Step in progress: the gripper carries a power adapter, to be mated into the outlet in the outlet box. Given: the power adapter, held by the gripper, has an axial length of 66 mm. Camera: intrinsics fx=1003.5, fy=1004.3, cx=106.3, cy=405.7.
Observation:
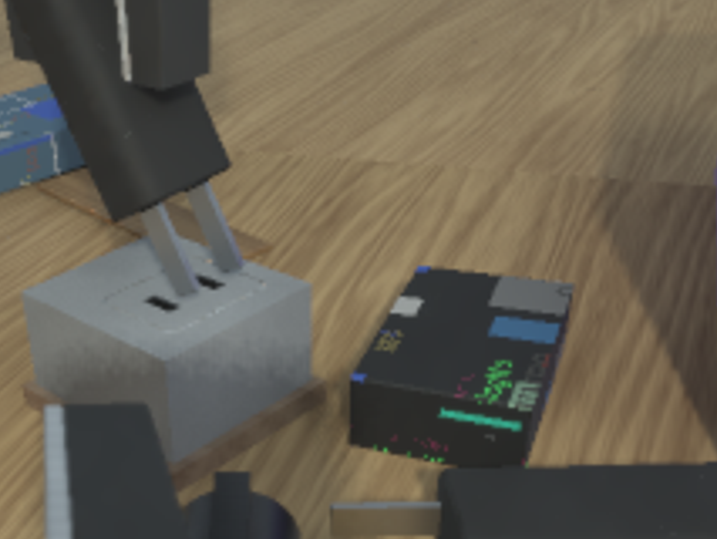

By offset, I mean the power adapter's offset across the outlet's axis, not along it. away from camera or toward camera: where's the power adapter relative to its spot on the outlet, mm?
toward camera, 4.0 mm

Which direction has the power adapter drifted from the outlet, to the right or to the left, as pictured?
It has drifted to the right.

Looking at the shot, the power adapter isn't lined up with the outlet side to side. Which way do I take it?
Left

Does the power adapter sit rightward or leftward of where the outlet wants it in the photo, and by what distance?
Rightward, 5.8 mm

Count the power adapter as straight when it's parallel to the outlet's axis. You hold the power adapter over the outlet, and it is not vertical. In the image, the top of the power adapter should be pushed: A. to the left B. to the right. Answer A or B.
B

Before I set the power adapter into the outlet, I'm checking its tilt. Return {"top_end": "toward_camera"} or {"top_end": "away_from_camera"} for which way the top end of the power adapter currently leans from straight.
{"top_end": "away_from_camera"}
